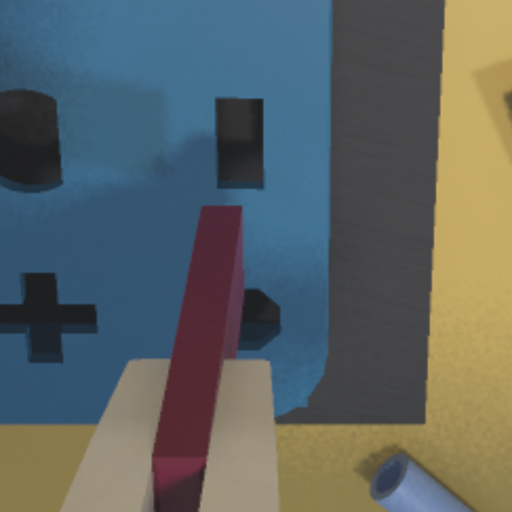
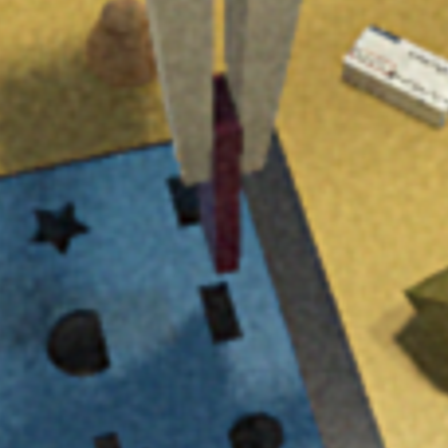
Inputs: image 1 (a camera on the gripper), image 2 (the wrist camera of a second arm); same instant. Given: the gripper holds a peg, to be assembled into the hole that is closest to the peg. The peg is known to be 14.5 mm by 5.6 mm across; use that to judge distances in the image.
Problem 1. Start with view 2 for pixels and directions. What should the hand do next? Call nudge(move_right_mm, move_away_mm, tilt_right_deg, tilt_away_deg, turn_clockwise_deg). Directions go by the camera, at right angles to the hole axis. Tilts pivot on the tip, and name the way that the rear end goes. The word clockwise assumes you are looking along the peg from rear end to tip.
nudge(-0.1, 0.6, 0, 0, 0)
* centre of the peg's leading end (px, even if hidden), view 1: (223, 247)
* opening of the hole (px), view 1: (239, 144)
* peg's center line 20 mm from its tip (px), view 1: (210, 333)
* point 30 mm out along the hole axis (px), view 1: (223, 245)
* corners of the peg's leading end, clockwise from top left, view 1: (207, 207), (237, 207), (239, 286), (209, 286)
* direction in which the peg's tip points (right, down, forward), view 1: [-0.04, -0.40, 0.92]
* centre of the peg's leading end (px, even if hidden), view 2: (220, 248)
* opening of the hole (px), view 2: (219, 312)
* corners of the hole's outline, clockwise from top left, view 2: (196, 287), (226, 280), (243, 338), (213, 345)
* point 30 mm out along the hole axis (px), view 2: (219, 244)
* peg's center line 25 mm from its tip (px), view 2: (219, 182)
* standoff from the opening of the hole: 29.5 mm
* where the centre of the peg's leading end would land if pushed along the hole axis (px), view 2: (220, 314)
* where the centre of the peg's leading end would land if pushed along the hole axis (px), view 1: (239, 147)
